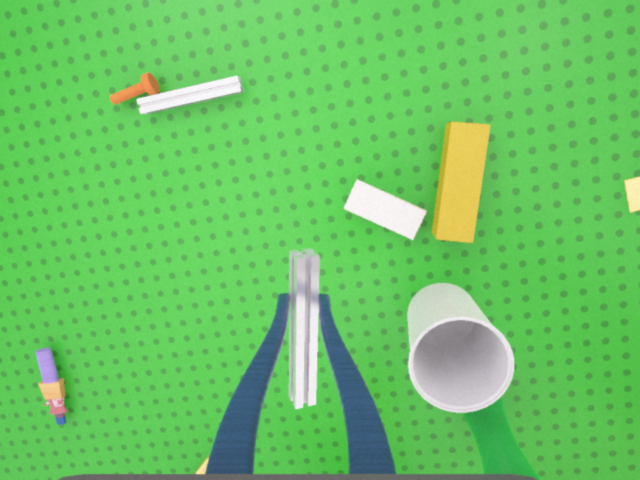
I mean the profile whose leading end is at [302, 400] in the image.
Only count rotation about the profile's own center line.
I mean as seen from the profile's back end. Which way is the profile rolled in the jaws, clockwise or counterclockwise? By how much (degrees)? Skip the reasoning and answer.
21° counterclockwise
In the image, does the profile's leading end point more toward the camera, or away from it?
away
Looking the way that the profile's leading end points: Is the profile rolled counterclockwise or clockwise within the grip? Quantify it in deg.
21° counterclockwise
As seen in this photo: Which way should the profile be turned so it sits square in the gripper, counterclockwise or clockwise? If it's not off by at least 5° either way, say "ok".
clockwise
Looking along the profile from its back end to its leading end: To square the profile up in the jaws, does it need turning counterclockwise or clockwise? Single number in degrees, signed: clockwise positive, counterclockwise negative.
21
